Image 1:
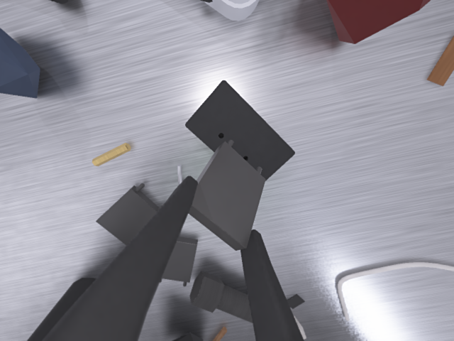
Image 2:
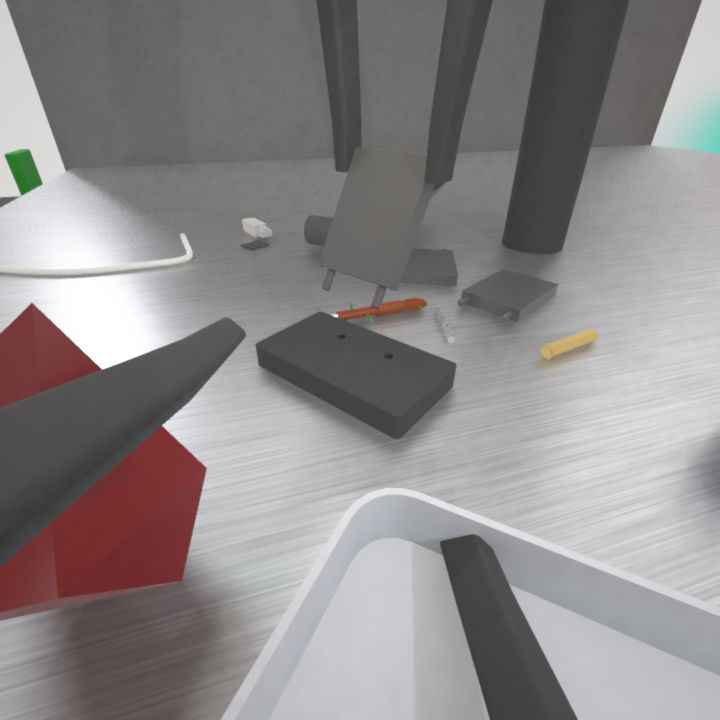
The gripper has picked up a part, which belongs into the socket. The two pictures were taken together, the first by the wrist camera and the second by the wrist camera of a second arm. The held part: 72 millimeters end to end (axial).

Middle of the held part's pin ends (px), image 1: (245, 155)
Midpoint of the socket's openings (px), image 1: (233, 147)
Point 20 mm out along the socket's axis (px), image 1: (235, 152)
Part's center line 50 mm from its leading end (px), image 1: (225, 199)
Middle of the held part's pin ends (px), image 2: (349, 298)
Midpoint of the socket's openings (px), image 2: (364, 346)
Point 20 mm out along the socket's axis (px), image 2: (364, 313)
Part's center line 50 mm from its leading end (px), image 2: (382, 201)
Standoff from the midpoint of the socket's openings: 28.4 mm
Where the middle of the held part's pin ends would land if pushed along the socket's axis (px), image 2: (349, 346)
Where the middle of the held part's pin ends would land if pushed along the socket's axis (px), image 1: (242, 147)
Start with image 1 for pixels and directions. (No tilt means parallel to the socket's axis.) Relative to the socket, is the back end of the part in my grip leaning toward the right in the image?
No
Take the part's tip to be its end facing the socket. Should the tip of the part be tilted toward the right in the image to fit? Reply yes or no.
no
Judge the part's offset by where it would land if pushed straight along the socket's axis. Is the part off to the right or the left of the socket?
It's off to the right.
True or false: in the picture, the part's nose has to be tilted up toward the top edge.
False
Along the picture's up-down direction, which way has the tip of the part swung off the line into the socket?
Upward
